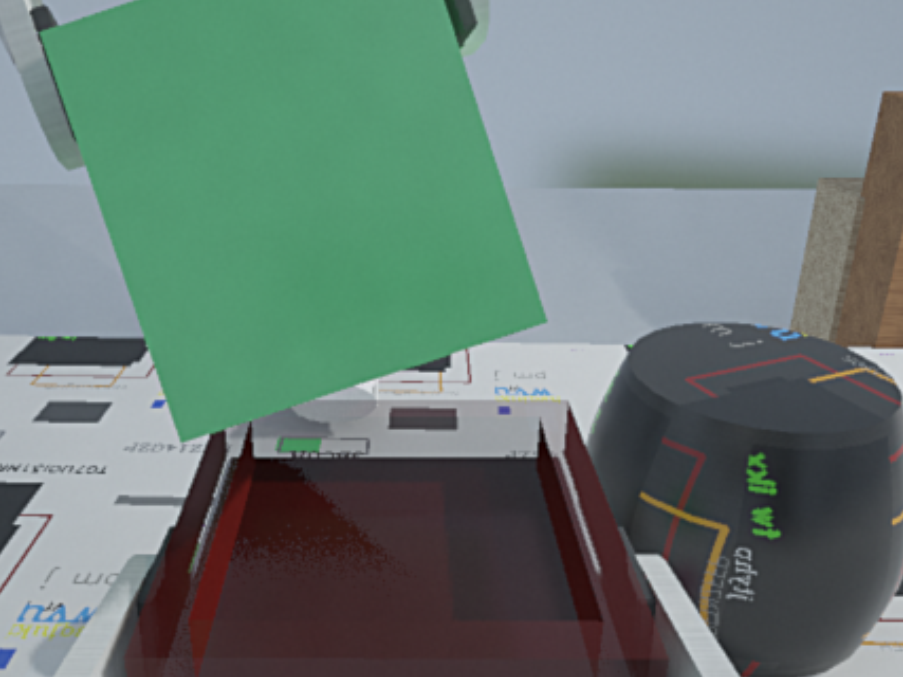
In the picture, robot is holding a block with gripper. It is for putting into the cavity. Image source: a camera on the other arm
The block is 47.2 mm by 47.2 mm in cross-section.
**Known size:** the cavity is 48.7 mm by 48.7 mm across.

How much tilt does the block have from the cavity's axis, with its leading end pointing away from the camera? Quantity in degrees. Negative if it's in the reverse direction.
-21
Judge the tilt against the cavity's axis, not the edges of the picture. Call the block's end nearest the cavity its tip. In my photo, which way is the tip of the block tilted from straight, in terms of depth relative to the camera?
Toward the camera
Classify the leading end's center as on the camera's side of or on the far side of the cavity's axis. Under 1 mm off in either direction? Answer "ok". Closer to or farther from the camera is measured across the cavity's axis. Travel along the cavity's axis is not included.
far side
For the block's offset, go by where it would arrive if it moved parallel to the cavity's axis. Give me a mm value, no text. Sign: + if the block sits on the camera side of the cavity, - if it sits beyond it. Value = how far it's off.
-12.4
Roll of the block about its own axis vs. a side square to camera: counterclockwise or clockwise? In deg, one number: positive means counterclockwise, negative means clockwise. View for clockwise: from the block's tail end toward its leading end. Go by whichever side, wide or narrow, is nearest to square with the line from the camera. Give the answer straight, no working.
-3
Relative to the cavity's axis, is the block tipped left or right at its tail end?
left
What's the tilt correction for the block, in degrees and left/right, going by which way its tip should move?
18° left
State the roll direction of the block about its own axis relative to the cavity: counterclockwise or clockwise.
counterclockwise
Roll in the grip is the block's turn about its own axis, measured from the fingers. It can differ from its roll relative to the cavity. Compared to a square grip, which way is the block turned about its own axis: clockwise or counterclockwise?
clockwise
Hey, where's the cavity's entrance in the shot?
[395, 500]
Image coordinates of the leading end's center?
[368, 365]
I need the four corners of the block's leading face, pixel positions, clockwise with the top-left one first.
[180, 443], [244, 395], [498, 311], [548, 322]
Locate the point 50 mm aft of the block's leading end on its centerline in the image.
[260, 43]
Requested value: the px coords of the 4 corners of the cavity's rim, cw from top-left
[251, 416], [539, 416], [603, 621], [188, 620]
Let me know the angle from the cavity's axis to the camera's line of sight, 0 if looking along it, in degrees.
55°
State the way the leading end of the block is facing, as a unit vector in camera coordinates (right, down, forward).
[0.31, 0.95, 0.04]
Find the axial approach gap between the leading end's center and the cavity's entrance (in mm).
15.3 mm
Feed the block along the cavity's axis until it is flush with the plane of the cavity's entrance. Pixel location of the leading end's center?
[369, 454]
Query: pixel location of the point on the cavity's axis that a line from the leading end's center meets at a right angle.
[395, 405]
